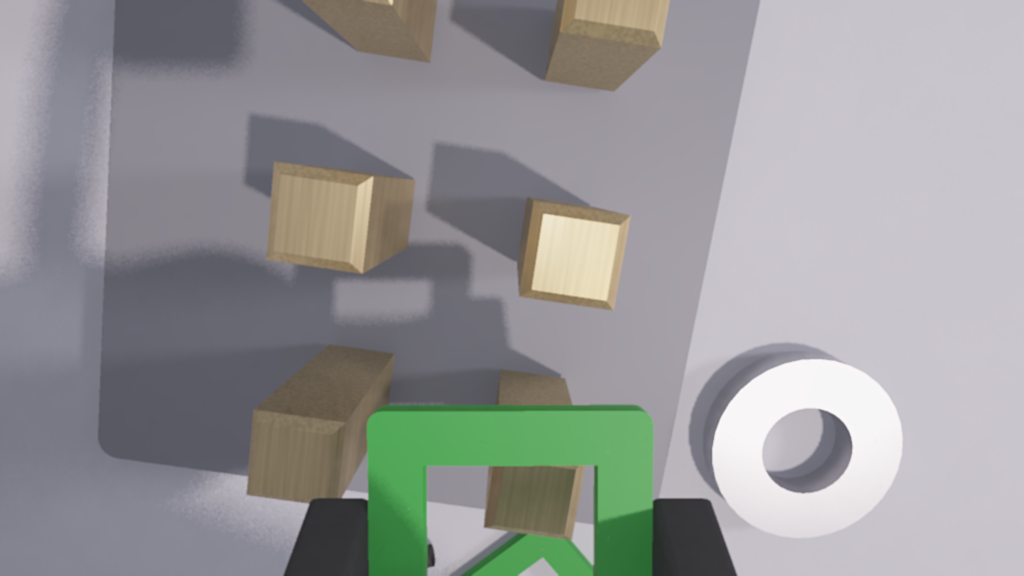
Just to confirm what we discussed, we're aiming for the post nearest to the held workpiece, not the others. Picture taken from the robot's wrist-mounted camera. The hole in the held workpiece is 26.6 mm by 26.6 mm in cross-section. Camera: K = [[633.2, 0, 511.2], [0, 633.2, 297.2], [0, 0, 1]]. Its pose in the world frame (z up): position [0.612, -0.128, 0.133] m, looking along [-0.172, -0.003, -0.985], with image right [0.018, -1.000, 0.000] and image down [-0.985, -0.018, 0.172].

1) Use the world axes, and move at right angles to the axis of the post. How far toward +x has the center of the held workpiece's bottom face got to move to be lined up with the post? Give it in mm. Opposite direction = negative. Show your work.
Move to the right ≈ 4.5 mm, along [0.06, -1.00, 0.00]
Move away from the viewer ≈ 2.9 mm, along [-1.00, -0.06, 0.00]
x: 4.5 × 0.06 + 2.9 × -1.0 = -2.6 mm
=> -2.6

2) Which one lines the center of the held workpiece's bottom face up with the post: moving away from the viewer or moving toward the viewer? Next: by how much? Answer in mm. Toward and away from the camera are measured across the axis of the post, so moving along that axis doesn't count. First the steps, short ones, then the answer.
Leading end at (510, 538), post at (535, 497)
Gap along the axis ≈ 18.7 mm
Pushed straight on, it lands at (510, 484)
Its miss has a component of 14.3 px toward the viewer
Scale that way ≈ 4.91 px/mm
Offset = 14.3 / 4.91 = 2.9 mm
=> Away, 2.9 mm

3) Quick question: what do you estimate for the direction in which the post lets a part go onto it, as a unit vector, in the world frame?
[0.00, 0.00, -1.00]

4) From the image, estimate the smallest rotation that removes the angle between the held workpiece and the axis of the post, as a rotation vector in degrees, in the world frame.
[0, -7, 0]

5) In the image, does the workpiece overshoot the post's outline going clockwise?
No.

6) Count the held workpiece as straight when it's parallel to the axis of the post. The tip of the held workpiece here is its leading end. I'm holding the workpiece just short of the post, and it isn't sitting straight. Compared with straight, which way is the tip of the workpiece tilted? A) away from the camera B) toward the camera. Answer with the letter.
A

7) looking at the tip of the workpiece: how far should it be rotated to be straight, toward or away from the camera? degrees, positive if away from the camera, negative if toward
-7°
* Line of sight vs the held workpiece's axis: 24 degrees
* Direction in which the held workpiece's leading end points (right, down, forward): [-0.01, -0.05, 1.00]
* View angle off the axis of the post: 28 degrees
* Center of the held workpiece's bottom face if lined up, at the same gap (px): (539, 554)
